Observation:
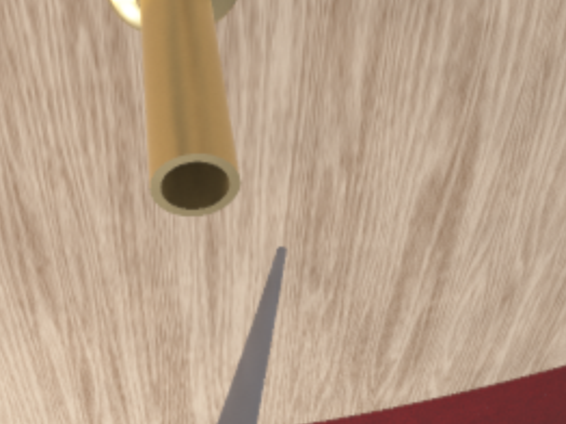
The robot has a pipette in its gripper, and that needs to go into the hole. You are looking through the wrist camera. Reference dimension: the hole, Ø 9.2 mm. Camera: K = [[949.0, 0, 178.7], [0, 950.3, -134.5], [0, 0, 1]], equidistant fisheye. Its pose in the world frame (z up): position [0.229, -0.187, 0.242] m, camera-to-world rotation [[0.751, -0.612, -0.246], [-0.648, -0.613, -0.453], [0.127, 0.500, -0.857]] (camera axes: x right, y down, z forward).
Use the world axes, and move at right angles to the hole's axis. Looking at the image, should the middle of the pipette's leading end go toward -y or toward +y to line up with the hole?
+y
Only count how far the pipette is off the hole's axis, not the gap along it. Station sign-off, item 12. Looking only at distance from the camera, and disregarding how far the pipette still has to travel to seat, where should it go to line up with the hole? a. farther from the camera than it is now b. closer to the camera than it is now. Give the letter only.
b
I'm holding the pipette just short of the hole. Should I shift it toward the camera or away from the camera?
I should shift it toward the camera.
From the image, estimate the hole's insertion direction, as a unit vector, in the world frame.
[0.00, -0.10, -1.00]
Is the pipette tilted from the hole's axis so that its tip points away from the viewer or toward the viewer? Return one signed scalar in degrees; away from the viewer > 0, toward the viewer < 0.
3
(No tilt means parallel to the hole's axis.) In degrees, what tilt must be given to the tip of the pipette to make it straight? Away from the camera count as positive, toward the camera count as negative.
-3°
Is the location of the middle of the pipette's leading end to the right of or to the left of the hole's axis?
Right
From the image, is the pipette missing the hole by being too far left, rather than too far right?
No
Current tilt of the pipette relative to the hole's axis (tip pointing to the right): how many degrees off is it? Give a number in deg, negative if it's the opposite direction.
18
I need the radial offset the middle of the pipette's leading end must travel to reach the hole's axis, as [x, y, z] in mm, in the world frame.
[-6.9, 7.2, -0.7]
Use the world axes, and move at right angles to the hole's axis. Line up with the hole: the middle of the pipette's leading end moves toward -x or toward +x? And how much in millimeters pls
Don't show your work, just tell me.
6.9 mm -x
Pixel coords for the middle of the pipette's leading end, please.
(281, 249)
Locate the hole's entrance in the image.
(195, 186)
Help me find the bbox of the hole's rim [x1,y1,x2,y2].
[160, 161, 229, 209]
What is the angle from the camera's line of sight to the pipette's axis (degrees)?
49
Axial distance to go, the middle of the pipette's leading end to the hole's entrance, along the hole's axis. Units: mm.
11.4 mm
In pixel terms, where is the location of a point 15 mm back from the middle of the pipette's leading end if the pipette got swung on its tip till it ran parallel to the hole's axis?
(300, 345)
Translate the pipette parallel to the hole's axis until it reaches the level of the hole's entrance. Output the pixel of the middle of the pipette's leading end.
(269, 186)
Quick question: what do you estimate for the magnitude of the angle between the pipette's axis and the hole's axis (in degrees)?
18
